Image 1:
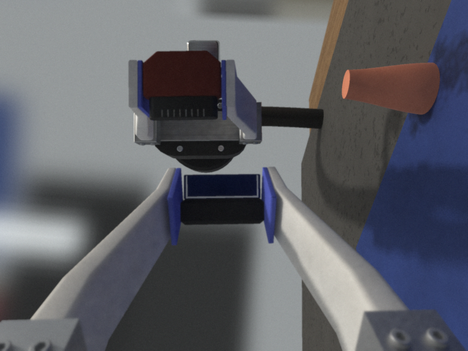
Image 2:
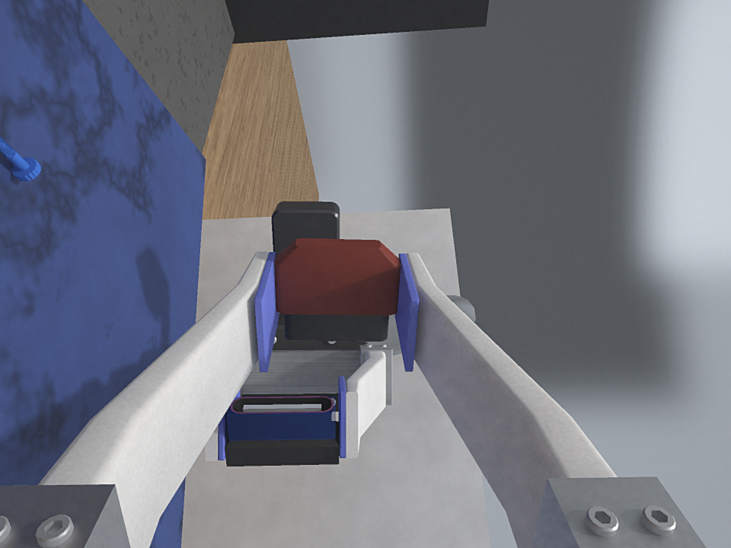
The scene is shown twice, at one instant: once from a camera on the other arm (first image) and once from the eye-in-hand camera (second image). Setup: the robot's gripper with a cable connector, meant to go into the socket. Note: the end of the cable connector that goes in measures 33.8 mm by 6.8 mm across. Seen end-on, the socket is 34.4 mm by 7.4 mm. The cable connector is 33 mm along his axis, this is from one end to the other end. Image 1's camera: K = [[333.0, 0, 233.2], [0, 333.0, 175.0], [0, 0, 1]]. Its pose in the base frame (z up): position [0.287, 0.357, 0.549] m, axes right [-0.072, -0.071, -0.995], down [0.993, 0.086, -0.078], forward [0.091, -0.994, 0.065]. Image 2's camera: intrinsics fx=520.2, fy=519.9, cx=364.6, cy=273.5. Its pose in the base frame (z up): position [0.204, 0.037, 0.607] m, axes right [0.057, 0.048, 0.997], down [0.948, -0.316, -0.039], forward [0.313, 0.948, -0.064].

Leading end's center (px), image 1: (183, 118)

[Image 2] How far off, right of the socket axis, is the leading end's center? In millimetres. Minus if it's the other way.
+18.6

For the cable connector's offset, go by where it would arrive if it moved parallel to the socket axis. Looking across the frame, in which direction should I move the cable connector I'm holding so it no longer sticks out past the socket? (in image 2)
To the left.
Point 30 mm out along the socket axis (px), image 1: (221, 114)

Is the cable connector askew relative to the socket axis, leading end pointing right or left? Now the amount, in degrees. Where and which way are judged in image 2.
1° left
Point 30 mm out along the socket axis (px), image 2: (278, 331)
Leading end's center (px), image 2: (336, 336)
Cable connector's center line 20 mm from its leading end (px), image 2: (337, 281)
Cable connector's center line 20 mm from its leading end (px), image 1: (183, 79)

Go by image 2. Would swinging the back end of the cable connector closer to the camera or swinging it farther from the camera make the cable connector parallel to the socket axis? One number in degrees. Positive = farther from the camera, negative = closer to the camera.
-1
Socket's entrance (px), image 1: (222, 174)
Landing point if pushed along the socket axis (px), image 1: (184, 175)
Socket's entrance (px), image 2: (282, 404)
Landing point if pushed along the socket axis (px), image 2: (335, 403)
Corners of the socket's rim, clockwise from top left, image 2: (234, 398), (331, 397), (331, 411), (231, 412)

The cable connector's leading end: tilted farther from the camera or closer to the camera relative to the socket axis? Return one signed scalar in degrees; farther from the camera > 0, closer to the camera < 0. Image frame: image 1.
+1

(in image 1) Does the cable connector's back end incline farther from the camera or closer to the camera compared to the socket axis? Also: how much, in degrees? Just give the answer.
1° closer
